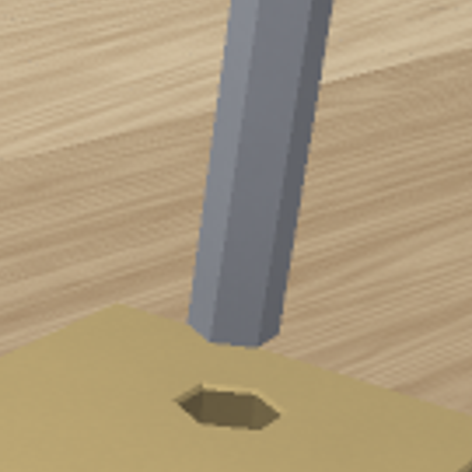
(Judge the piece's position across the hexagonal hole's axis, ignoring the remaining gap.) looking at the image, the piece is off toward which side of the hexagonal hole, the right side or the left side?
the left side
